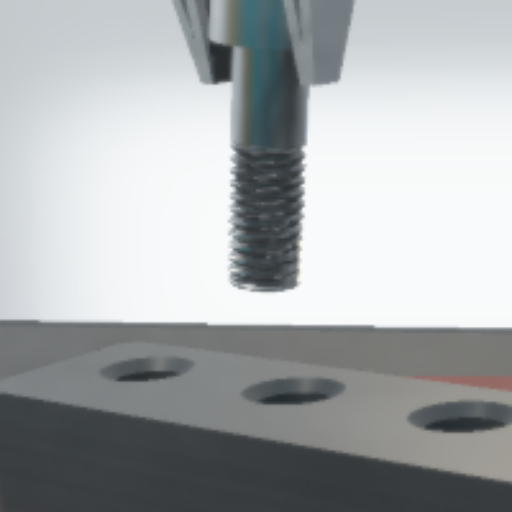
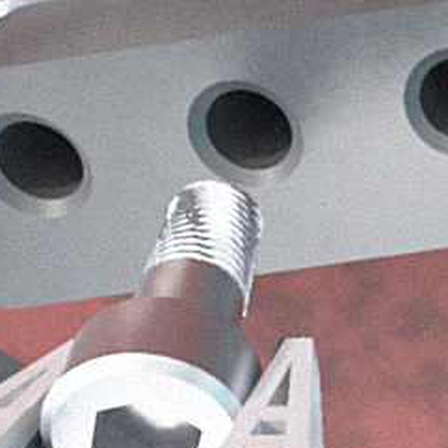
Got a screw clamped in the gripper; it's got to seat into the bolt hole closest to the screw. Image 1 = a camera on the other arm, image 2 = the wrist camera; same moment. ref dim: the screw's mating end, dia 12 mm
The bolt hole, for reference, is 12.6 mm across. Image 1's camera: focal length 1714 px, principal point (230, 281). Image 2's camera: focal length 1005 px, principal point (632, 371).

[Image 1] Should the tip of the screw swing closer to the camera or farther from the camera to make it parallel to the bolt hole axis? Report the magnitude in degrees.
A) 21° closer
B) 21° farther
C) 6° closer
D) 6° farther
C

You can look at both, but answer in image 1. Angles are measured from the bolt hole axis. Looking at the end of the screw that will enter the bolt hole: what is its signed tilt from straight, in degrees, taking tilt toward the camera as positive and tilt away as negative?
-6°

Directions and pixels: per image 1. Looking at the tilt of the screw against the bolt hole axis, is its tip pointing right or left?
left

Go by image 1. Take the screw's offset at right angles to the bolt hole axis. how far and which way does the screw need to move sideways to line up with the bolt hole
3.3 mm right

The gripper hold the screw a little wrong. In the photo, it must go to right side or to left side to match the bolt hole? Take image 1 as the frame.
Right side

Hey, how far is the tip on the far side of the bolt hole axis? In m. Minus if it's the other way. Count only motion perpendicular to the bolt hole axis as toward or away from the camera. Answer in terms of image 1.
-0.0032

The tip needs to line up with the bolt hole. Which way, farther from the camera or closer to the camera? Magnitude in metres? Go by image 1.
0.0032 m farther

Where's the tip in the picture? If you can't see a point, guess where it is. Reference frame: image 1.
(264, 282)

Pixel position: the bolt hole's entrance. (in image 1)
(293, 390)

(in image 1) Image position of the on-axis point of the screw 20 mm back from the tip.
(268, 155)

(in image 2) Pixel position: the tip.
(218, 219)

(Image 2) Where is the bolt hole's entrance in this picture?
(245, 135)

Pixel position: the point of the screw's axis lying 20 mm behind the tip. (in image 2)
(195, 291)

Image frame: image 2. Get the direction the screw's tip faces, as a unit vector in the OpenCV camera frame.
[-0.19, -0.55, 0.81]

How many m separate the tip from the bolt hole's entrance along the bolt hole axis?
0.0184 m

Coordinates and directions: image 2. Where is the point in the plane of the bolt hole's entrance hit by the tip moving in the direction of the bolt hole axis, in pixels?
(253, 165)

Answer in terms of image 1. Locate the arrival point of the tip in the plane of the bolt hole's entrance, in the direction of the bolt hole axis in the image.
(272, 397)
